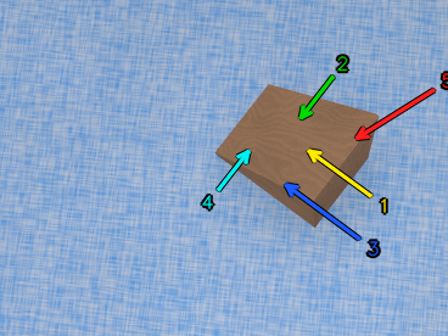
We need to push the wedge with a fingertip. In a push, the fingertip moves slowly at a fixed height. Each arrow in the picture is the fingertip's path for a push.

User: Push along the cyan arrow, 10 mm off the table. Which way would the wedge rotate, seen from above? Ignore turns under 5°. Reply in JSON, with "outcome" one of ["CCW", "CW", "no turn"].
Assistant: {"outcome": "CW"}

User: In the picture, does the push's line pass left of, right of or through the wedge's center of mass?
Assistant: Left of it

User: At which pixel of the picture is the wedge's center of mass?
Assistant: (305, 155)

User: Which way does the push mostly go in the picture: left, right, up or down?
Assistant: up

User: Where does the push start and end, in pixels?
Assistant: From (218, 189) to (248, 152)
